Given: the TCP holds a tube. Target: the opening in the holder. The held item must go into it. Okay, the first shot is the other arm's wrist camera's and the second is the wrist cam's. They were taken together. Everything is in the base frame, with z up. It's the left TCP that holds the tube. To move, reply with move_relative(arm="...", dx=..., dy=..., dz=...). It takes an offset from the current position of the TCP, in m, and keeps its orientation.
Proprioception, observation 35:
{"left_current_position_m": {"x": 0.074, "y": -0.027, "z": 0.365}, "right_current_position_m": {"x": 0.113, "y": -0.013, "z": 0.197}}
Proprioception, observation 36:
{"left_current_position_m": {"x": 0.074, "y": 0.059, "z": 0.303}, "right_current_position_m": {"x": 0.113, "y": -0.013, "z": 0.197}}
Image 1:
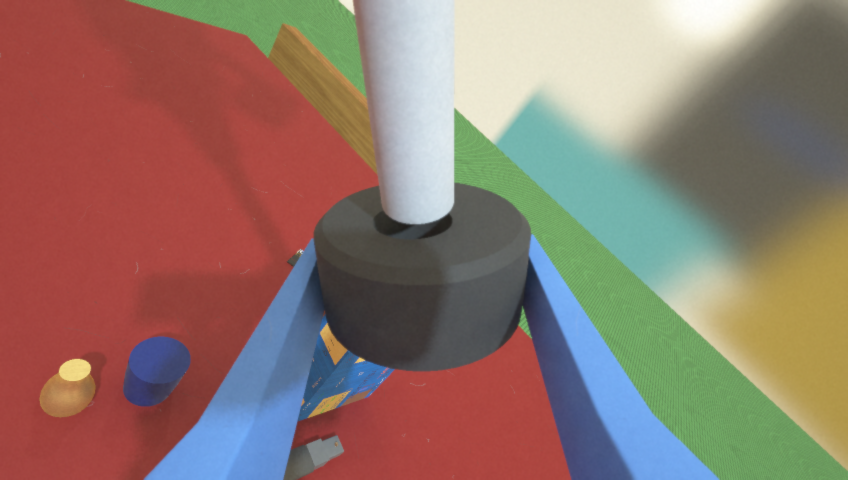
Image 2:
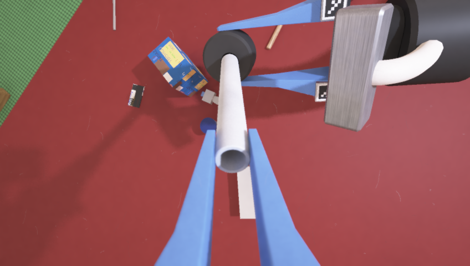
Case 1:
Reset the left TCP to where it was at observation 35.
move_relative(arm="left", dx=0.000, dy=-0.086, dz=0.062)
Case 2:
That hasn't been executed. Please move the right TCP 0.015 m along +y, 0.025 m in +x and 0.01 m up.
move_relative(arm="right", dx=0.025, dy=0.015, dz=0.010)
